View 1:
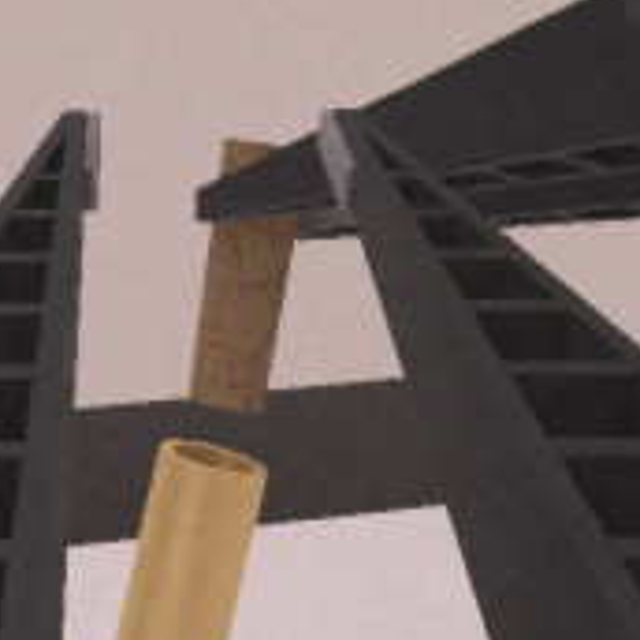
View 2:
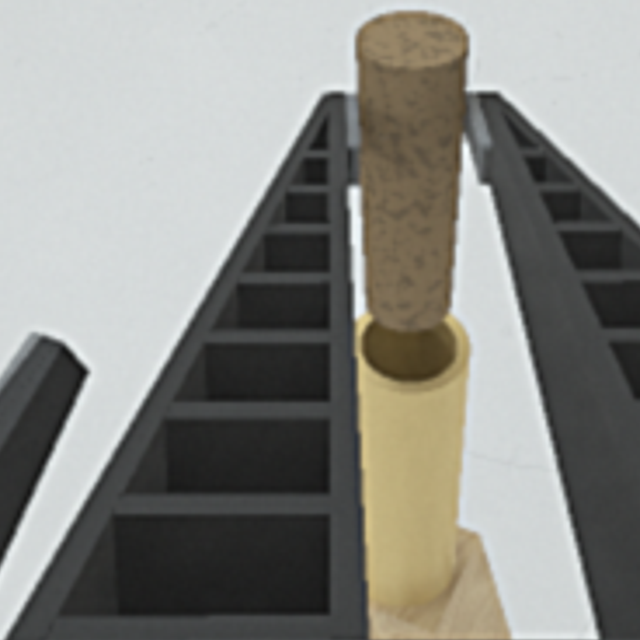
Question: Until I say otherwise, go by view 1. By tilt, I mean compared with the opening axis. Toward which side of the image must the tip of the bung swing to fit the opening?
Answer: Left

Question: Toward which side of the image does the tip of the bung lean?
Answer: Right

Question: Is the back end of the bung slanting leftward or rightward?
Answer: It slants leftward.

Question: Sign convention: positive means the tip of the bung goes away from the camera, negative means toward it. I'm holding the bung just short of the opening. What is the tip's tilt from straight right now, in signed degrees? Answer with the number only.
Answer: -4

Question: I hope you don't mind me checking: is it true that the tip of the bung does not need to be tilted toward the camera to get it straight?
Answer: Yes

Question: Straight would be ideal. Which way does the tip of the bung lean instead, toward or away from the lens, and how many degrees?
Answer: Toward the lens, 4°
